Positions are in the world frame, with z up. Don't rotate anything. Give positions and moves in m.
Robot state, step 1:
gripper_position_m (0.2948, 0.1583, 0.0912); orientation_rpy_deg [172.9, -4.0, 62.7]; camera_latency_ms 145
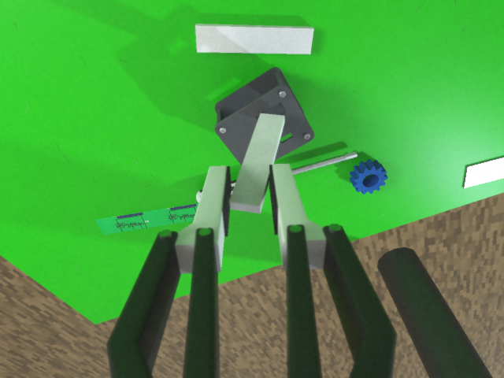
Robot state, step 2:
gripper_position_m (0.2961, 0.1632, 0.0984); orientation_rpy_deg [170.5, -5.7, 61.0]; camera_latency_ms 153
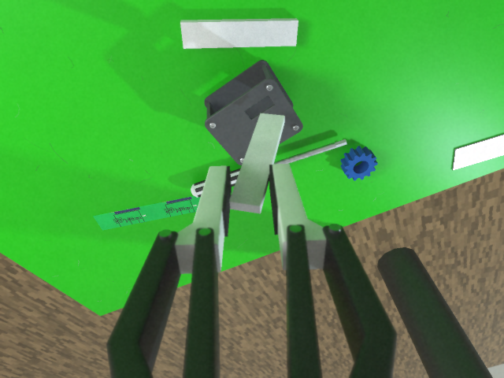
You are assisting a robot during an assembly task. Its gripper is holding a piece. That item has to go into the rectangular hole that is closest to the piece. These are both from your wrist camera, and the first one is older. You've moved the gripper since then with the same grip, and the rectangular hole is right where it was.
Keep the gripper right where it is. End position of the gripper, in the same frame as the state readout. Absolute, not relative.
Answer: (0.2961, 0.1632, 0.0984)
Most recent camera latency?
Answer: 153 ms
